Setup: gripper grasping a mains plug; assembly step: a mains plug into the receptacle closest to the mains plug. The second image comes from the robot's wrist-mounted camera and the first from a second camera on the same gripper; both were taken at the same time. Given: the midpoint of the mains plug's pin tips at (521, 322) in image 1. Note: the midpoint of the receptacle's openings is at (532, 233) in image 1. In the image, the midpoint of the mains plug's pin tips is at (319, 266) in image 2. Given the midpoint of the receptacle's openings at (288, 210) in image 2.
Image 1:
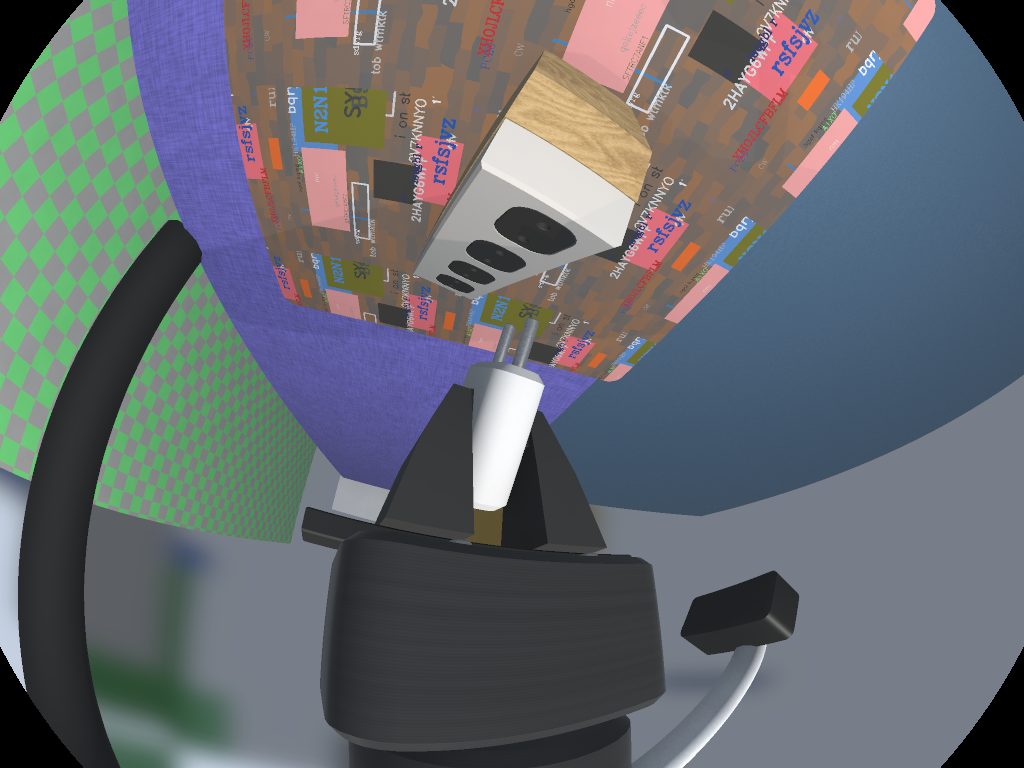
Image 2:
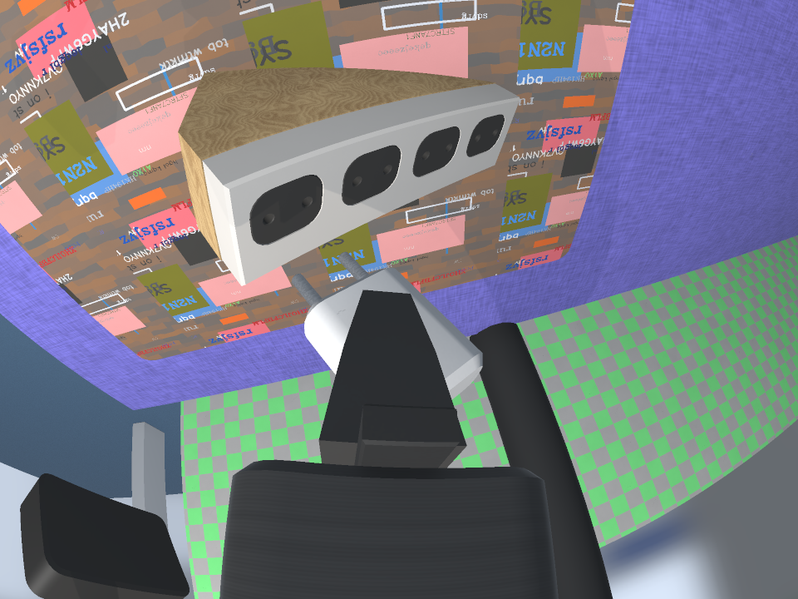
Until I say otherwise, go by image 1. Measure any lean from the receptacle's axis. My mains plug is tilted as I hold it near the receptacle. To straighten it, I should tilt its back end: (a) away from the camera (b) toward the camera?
a

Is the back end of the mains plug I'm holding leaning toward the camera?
Yes.

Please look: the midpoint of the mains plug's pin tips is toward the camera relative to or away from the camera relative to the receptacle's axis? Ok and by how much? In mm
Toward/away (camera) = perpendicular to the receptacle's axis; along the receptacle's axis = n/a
toward, 7.9 mm

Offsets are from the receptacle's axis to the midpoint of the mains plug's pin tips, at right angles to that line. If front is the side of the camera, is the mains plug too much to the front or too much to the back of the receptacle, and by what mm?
Too much to the front, 7.9 mm.

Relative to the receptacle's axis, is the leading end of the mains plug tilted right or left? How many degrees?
left, 3.5°

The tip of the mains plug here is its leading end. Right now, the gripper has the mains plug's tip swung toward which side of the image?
Left
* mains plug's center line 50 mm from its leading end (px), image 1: (476, 460)
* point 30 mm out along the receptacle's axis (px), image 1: (504, 300)
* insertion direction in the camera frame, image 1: [0.36, -0.93, 0.03]
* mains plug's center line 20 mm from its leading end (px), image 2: (353, 304)
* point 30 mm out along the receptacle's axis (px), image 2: (330, 253)
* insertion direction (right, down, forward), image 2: [-0.68, -0.65, 0.35]
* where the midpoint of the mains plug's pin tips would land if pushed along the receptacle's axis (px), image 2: (266, 209)
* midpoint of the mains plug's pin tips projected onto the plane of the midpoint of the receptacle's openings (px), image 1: (556, 233)

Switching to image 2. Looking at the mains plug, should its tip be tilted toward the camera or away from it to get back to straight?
toward

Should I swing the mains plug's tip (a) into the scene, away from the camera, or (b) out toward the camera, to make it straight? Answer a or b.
b
